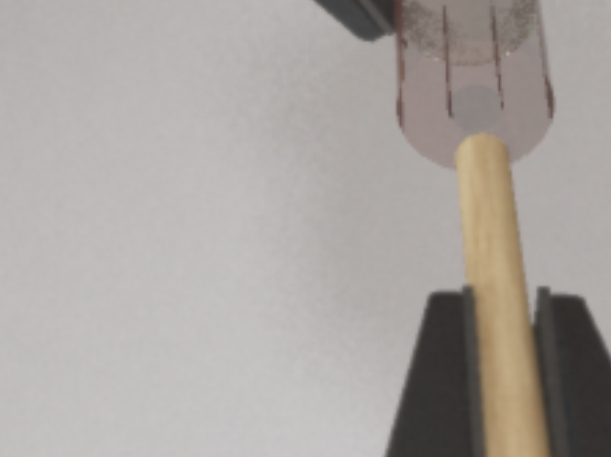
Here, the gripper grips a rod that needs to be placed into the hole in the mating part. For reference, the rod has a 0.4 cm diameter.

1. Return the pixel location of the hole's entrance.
[475, 107]
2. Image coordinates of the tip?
[482, 155]
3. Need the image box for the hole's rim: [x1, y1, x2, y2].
[448, 84, 503, 130]
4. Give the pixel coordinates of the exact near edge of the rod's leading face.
[480, 132]
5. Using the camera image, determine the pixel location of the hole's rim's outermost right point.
[503, 105]
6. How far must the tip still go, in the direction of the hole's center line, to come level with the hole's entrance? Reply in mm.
8.6 mm
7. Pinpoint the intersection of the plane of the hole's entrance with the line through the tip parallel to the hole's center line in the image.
[477, 91]
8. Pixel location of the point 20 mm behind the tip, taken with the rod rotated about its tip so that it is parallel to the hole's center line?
[495, 330]
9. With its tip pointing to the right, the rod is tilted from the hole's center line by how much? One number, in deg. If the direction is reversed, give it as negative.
-1
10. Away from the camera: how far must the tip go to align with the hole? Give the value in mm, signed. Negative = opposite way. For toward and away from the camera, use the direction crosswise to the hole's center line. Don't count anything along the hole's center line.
1.5
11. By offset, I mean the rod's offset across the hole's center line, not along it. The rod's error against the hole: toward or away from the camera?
Toward
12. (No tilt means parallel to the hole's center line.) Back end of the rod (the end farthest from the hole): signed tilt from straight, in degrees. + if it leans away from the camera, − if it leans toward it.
-6°
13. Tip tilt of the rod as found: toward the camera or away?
As found, the tip is tilted 6° away from the camera.
